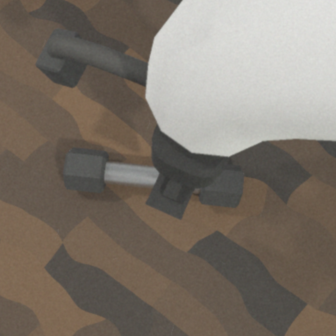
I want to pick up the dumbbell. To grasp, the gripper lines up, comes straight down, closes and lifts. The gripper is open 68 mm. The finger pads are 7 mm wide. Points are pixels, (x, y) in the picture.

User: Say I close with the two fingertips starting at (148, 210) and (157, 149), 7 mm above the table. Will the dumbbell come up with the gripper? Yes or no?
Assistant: Yes
